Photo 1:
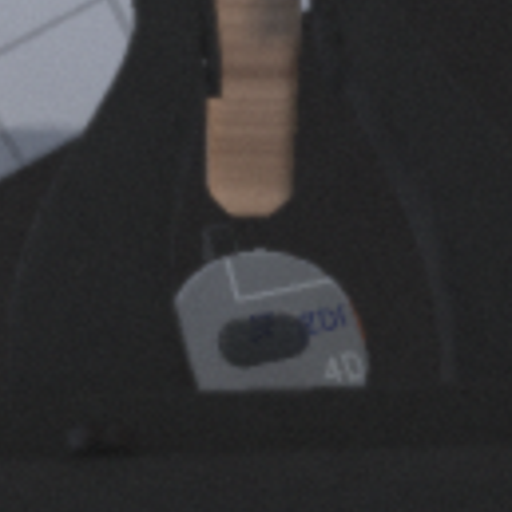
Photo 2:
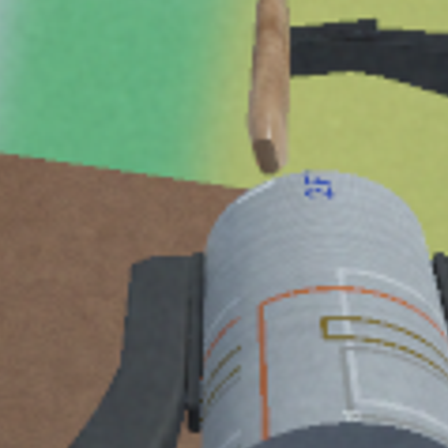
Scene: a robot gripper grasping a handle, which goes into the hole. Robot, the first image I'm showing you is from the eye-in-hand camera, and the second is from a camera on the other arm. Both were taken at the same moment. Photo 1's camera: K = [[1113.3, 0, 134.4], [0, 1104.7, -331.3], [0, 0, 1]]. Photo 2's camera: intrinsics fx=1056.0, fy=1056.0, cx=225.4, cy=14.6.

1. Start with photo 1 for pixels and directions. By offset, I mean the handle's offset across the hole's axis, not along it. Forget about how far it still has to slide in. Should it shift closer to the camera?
Yes

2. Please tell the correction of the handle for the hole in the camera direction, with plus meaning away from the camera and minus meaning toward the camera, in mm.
-6 mm
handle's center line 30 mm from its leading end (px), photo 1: [253, 60]
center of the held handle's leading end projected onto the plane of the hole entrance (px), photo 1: [254, 300]
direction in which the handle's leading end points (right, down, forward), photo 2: [-0.06, 0.46, -0.88]
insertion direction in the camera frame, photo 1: [0.08, 0.89, 0.44]
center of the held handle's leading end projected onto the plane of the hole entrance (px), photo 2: [271, 253]
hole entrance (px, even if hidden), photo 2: [315, 252]
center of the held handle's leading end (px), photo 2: [266, 157]

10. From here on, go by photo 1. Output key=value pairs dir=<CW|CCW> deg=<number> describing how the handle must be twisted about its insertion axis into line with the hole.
dir=CCW deg=12

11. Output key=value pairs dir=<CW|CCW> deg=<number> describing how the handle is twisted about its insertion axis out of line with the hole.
dir=CW deg=12
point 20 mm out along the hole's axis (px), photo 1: [259, 248]

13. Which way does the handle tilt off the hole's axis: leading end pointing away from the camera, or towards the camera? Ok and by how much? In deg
away, 3°
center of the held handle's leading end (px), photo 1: [250, 205]
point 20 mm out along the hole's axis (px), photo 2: [305, 161]

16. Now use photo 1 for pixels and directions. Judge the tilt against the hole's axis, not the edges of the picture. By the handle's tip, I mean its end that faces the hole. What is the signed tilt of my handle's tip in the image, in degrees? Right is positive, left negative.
-3°
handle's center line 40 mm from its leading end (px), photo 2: [273, 31]

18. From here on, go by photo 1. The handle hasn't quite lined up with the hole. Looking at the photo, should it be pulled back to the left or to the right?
It should be pulled back to the right.

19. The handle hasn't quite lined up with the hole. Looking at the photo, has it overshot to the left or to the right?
It has overshot to the left.
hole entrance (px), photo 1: [263, 337]

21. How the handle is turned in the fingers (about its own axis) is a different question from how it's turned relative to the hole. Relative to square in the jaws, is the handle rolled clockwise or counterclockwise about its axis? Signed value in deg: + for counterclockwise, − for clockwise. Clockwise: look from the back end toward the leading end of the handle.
-3
